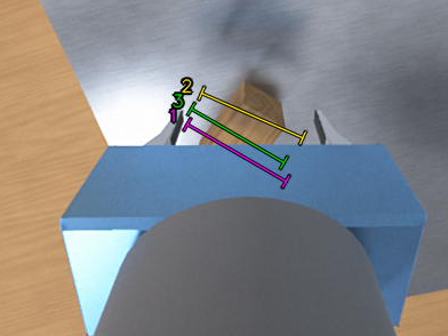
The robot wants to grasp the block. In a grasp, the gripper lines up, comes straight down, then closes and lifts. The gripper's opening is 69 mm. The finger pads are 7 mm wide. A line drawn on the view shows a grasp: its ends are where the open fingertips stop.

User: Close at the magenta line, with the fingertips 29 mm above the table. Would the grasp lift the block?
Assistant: No.
